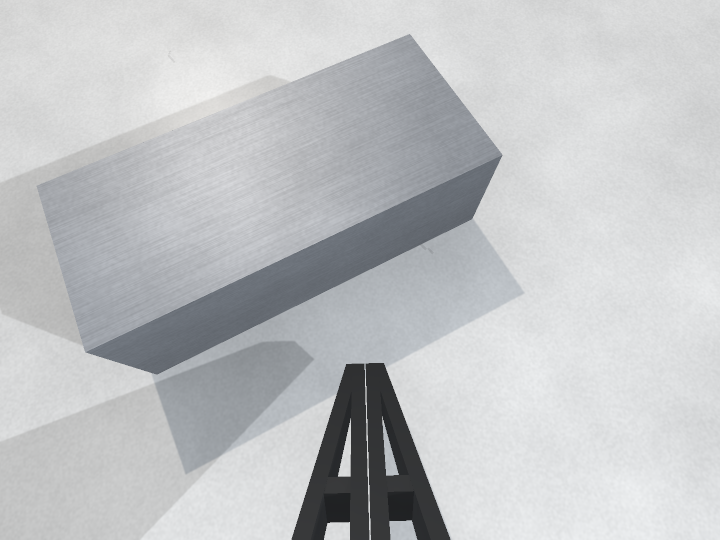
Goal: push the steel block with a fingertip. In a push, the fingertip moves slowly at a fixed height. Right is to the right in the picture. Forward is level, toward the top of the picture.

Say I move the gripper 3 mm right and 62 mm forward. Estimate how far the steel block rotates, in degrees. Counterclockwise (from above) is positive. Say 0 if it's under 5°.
36

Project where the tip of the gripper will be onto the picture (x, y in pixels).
[376, 116]

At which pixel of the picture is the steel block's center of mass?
[283, 204]

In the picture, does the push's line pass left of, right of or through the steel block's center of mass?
Right of it
